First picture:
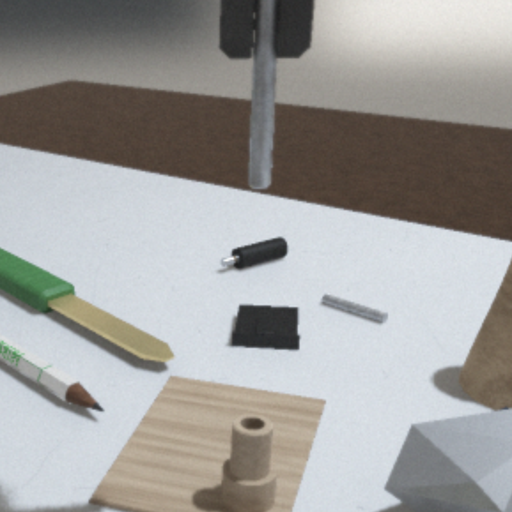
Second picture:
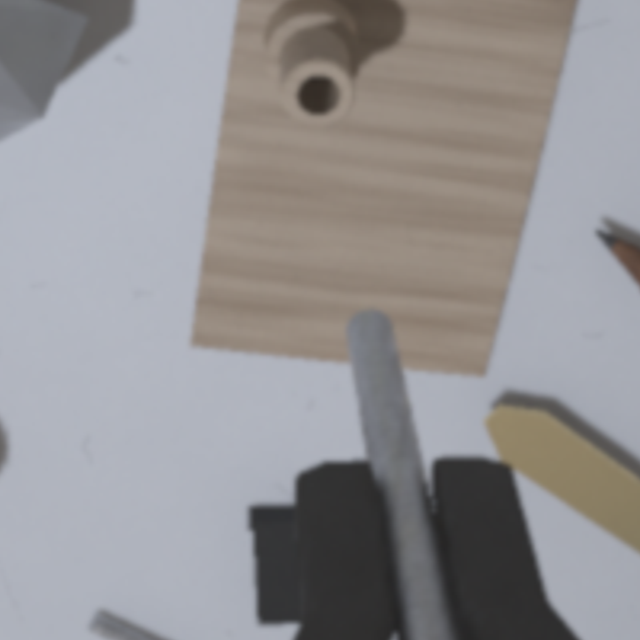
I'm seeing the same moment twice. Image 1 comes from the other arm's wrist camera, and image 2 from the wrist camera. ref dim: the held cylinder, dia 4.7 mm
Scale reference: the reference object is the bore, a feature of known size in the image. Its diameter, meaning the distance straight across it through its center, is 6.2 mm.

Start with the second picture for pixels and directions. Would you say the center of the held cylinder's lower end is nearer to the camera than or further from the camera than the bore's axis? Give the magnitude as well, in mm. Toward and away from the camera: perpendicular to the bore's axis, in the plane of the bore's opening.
further, 0.3 mm
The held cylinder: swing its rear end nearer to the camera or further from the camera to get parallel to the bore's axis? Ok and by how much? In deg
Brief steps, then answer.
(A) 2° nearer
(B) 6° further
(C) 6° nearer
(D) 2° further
Tip at (368, 327)
30 mm back along its center line: (404, 510)
If it were straight, that would be at (399, 520)
The difference has a component of 9.0 px nearer to the camera
At about 9.38 px/mm, that's 9.0 / 9.38 = 1.0 mm
Its rear end leans asin(1.0 / 30) = 2° that way, so its tip points further from the camera
Answer: D
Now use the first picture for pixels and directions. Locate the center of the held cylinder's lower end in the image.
(259, 186)
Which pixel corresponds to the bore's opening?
(252, 423)
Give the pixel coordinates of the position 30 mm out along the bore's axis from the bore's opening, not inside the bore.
(259, 317)
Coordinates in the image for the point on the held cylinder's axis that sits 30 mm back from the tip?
(265, 38)
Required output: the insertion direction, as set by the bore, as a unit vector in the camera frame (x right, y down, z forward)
[0.04, 0.87, 0.50]
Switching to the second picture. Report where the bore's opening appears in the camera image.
(318, 95)
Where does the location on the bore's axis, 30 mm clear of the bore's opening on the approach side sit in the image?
(331, 189)
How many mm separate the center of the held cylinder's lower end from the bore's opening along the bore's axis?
61.4 mm
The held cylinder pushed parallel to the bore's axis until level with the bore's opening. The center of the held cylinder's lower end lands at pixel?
(331, 95)
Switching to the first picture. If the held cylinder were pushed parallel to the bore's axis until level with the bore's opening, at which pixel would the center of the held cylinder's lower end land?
(245, 422)
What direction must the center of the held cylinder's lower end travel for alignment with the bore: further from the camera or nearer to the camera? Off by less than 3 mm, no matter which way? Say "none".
none
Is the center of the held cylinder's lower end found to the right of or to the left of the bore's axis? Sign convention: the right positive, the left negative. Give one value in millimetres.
-1.8
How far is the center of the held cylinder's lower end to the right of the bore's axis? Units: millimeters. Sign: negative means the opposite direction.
-1.8
